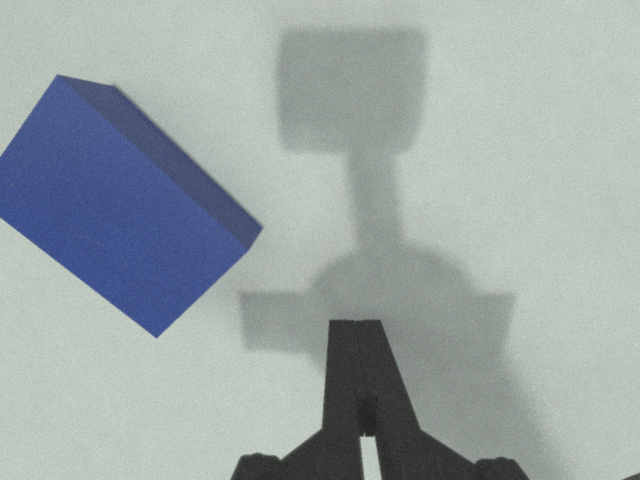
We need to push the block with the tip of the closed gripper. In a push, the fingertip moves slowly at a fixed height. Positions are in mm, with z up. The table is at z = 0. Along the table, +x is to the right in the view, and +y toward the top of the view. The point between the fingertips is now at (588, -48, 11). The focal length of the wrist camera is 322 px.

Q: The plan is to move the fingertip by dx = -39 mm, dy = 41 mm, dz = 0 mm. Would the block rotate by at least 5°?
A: Yes.
